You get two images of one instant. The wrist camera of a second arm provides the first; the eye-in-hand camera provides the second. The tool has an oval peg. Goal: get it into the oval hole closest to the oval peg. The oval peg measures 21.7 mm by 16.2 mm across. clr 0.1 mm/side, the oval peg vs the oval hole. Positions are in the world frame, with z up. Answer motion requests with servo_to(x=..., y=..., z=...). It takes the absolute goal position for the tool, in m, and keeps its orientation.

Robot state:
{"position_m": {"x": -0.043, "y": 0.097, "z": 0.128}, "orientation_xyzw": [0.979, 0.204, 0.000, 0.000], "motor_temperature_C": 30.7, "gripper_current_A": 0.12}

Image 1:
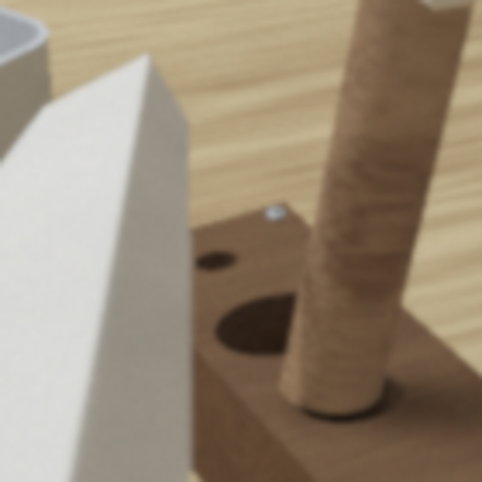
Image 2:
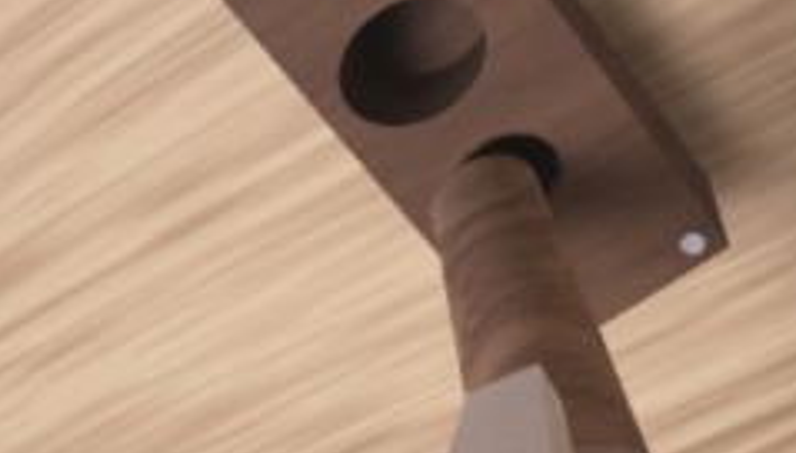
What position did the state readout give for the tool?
{"x": -0.043, "y": 0.097, "z": 0.128}
